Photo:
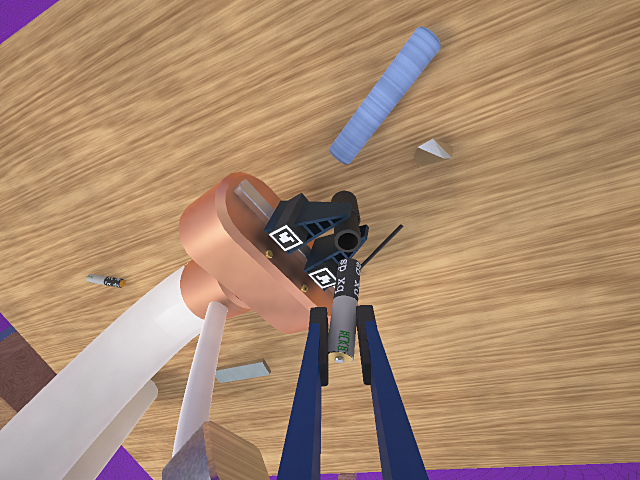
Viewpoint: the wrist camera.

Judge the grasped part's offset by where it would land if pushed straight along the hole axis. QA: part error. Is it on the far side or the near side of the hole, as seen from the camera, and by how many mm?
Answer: Near side, 6.2 mm
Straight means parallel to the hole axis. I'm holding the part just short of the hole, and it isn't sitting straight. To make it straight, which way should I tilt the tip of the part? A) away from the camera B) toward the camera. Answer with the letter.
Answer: A
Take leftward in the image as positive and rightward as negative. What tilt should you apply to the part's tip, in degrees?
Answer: 9.3°
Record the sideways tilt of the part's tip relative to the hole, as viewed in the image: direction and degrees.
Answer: Right, 9.3°
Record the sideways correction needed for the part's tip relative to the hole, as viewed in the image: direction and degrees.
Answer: Left, 9.3°
